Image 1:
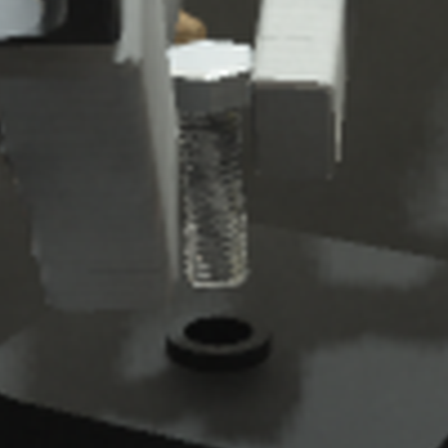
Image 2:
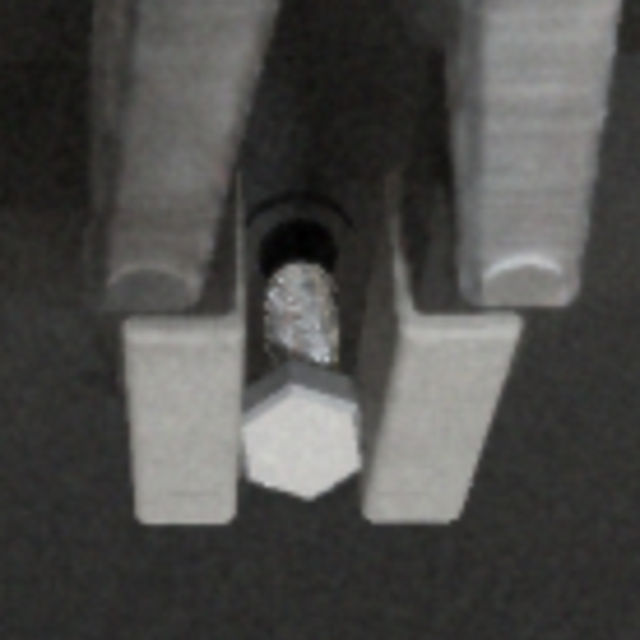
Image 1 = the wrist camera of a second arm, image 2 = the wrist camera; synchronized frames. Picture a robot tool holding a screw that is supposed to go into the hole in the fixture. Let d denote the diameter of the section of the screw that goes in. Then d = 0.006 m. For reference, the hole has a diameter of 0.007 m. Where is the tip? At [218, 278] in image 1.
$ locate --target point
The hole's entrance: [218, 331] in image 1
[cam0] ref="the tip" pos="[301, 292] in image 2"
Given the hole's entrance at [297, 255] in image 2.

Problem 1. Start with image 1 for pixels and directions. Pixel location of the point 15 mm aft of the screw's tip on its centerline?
[209, 132]
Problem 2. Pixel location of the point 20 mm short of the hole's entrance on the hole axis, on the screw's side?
[219, 139]
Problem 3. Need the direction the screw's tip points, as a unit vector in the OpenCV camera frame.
[0.03, 0.91, 0.42]
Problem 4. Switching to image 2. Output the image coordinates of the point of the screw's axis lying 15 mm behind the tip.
[301, 391]
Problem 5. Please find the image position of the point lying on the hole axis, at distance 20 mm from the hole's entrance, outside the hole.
[312, 382]
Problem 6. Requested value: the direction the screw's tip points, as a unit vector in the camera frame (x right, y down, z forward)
[0.05, -0.63, 0.78]
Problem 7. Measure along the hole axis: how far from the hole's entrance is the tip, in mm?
5.8 mm
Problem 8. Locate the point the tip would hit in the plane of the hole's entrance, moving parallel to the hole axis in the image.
[297, 258]
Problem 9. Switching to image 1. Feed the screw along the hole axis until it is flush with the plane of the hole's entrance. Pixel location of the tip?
[217, 332]
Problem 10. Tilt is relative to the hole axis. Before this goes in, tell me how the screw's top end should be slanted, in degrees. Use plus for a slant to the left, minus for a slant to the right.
-3°
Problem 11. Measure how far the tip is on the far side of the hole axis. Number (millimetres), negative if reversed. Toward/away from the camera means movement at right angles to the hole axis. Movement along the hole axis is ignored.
-0.3
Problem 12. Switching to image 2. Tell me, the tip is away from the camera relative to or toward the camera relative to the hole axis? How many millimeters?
0.3 mm away
